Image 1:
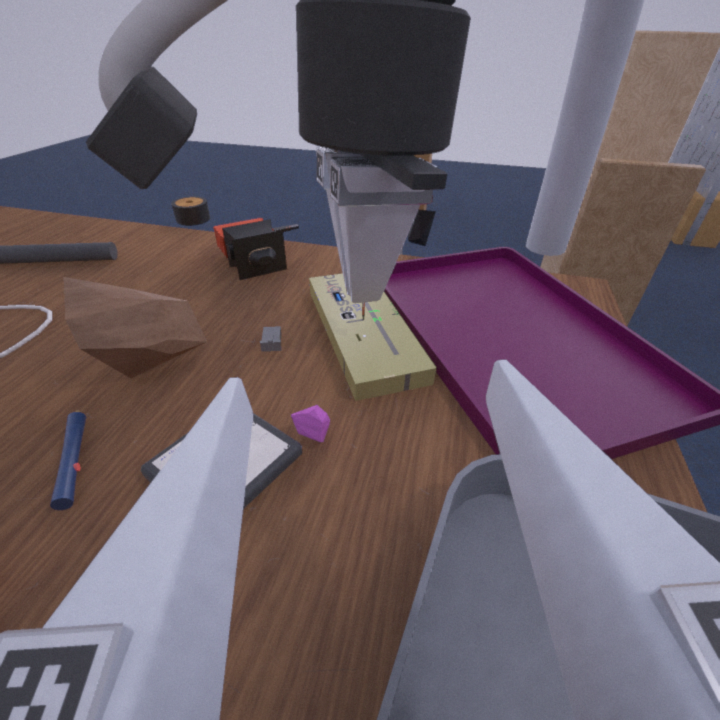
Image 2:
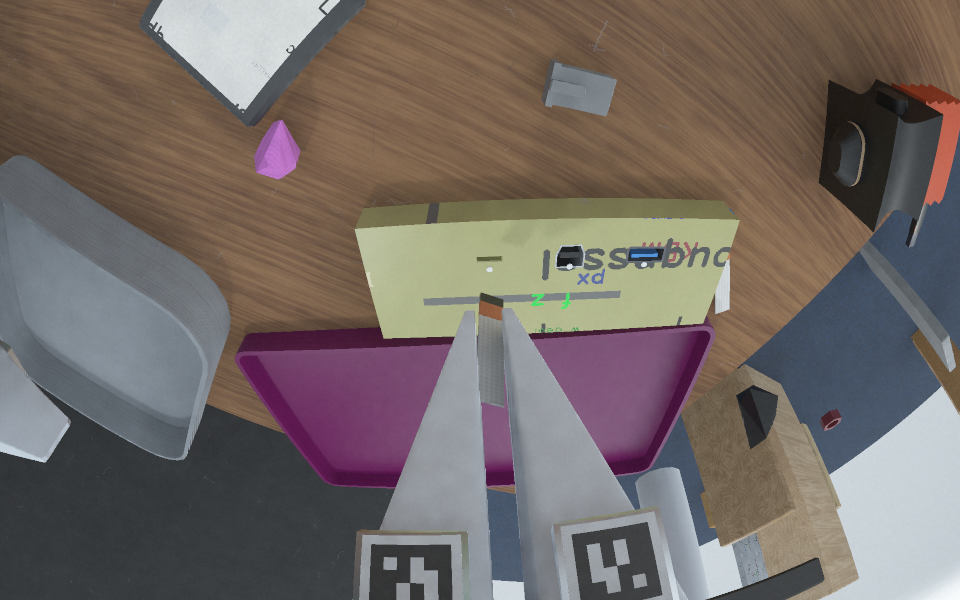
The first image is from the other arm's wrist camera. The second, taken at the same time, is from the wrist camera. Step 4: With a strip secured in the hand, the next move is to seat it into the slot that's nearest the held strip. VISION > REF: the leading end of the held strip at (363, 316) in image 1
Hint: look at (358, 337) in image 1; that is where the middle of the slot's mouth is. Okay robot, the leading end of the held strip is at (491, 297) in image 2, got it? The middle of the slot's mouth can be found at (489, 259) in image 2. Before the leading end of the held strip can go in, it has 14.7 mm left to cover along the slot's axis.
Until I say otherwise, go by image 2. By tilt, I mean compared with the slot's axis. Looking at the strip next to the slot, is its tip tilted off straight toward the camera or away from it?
Its tip is tilted off away from the camera.

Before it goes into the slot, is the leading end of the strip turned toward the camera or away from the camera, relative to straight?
away

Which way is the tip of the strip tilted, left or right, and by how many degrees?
Right, 2 degrees

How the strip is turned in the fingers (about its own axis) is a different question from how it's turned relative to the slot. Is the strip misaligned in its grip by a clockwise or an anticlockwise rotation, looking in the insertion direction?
Clockwise

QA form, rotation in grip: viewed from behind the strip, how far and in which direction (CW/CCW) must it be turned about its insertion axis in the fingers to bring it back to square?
23° CCW

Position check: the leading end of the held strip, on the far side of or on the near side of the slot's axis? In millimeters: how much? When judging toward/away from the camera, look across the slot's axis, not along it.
far side, 3.3 mm

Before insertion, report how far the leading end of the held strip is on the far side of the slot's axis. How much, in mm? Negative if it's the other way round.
3.3

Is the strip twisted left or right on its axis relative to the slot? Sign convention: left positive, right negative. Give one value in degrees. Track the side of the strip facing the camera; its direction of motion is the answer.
-23

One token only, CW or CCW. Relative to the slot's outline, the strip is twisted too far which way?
CW
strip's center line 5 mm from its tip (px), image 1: (363, 310)
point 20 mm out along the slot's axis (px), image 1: (358, 310)
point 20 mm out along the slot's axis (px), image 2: (491, 300)
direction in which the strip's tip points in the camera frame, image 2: [0.03, -0.61, 0.79]
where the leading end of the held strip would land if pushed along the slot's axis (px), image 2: (490, 267)
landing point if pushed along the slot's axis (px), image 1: (363, 336)
